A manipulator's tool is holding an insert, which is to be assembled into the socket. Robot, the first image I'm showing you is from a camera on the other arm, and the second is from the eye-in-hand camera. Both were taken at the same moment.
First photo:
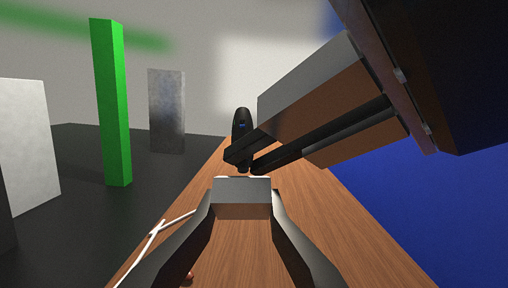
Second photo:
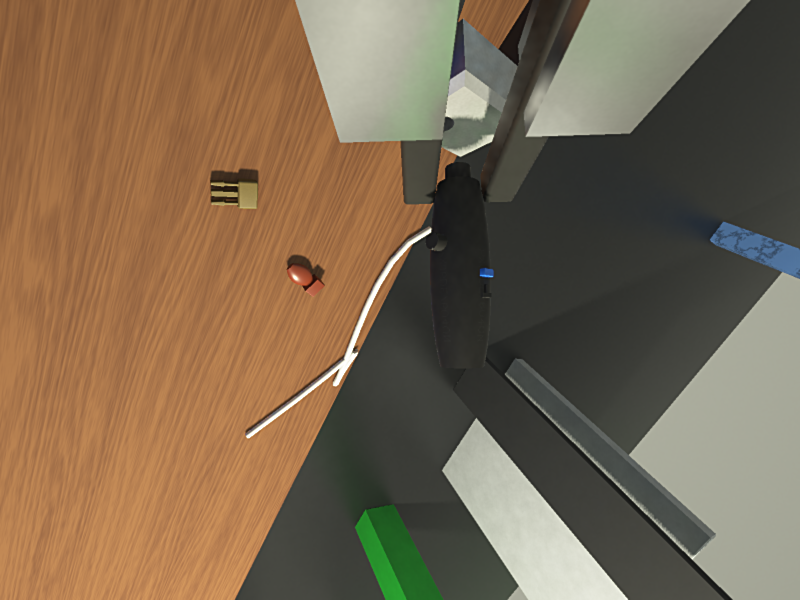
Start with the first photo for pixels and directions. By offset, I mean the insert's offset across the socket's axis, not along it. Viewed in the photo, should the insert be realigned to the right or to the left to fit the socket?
Right
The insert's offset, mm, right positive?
-6 mm
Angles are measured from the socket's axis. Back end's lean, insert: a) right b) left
b
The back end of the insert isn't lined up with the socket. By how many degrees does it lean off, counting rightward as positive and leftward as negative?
-2°
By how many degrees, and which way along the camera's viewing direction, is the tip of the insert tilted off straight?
3° toward the camera
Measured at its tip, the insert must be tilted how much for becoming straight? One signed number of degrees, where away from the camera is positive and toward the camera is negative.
+3°
